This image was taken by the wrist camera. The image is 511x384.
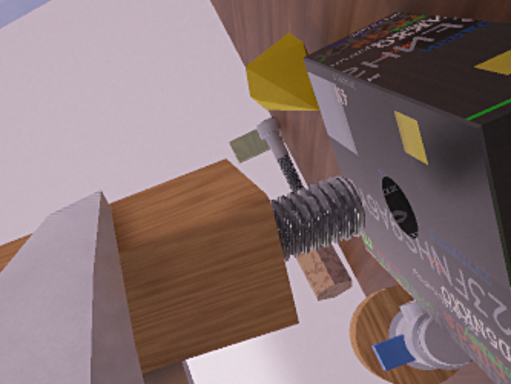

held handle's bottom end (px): (349, 204)
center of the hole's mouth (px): (399, 207)
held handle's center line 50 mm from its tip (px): (154, 274)
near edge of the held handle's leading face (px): (360, 199)
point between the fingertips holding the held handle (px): (115, 271)
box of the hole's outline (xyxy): [381, 176, 418, 238]
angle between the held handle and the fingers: 84 degrees
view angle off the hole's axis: 74 degrees
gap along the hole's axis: 10 mm
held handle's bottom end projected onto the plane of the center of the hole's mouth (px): (391, 186)

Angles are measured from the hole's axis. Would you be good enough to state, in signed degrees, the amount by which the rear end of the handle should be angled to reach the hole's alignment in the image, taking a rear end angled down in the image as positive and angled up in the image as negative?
+4°

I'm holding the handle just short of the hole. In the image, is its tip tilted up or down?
Down

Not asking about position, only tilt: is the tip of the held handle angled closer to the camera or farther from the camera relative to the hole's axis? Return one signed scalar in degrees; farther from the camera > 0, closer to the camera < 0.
9

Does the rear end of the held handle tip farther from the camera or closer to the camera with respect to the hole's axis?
closer

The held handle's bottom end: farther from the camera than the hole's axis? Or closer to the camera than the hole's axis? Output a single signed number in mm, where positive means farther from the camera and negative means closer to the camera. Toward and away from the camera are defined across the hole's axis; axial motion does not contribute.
-2

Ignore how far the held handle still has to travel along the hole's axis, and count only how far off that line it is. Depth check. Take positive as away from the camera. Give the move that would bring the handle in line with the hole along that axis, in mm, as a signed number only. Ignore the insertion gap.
+2
